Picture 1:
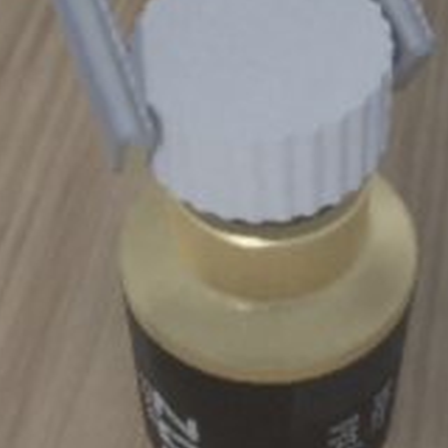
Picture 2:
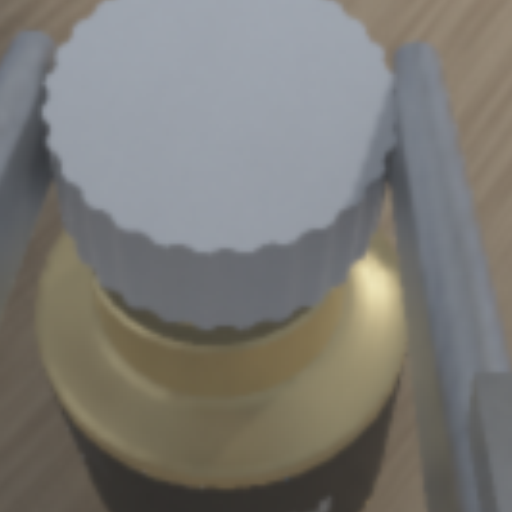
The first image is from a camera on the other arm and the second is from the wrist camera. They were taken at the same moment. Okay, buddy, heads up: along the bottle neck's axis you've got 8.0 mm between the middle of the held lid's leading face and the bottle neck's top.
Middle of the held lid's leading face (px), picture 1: [263, 124]
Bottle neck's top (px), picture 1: [268, 162]
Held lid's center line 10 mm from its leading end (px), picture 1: [260, 67]
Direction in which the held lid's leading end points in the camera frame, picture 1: [0.06, 0.67, 0.74]
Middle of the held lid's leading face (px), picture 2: [220, 185]
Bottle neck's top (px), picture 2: [214, 230]
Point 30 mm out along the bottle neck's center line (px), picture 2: [199, 46]
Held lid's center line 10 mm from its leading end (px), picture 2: [221, 126]
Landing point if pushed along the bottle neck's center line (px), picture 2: [223, 226]
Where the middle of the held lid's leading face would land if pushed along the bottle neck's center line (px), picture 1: [263, 166]
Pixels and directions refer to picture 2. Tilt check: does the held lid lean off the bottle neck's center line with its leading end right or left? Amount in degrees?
Left, 2°
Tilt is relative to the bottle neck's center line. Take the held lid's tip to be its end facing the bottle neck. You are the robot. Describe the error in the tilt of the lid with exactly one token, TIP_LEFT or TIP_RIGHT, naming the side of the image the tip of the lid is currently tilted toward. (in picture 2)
TIP_LEFT
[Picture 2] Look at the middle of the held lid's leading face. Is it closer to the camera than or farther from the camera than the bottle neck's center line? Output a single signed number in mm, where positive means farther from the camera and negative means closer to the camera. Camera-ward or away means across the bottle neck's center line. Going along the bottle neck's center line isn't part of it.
0.4
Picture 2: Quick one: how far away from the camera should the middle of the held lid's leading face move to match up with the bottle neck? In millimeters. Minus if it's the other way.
-0.4
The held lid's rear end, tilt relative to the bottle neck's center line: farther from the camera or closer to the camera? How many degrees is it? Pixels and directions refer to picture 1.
Closer, 1°
